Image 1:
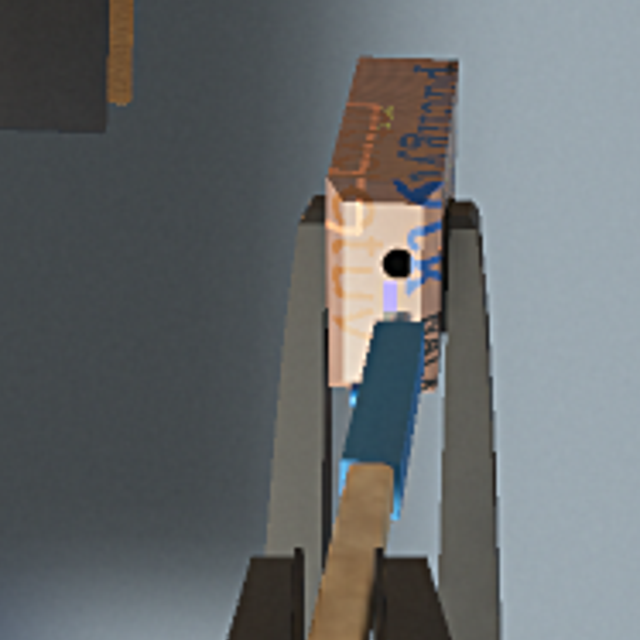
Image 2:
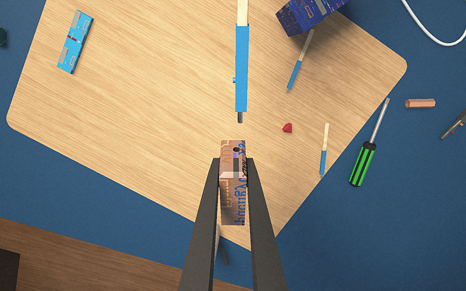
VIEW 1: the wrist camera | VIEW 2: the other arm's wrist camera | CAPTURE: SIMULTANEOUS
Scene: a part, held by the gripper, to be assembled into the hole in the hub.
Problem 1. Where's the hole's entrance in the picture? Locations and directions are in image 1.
(399, 264)

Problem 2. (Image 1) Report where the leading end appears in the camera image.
(403, 324)

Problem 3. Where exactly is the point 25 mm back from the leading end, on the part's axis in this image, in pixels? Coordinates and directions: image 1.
(388, 398)

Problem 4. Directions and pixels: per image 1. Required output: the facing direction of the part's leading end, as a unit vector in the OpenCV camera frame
[0.12, -0.39, 0.91]

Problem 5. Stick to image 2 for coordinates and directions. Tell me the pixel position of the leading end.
(240, 121)

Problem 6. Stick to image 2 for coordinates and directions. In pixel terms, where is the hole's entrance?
(236, 149)

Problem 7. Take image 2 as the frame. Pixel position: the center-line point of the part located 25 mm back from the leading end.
(241, 78)

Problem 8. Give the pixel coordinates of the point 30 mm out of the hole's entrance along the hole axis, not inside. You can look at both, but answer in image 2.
(237, 107)

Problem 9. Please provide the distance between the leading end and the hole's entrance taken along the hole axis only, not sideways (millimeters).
20

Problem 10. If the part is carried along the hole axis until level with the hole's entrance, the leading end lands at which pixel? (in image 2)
(240, 148)

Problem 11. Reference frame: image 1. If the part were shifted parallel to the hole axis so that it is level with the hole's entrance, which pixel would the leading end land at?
(414, 256)

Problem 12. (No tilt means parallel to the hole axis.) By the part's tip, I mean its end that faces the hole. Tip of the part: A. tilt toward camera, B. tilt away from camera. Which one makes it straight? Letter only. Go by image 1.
A

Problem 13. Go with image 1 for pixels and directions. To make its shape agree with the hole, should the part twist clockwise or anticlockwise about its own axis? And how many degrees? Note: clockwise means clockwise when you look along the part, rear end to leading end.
Unclear from this view: somewhere between 24.0 degrees clockwise and 8.0 degrees anticlockwise. A closer look or another angle would help.

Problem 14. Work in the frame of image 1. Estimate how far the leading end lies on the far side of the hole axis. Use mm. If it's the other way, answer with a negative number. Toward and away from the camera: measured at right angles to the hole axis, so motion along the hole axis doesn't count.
-1

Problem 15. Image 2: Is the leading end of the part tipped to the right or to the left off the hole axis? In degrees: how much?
0.1 degrees right
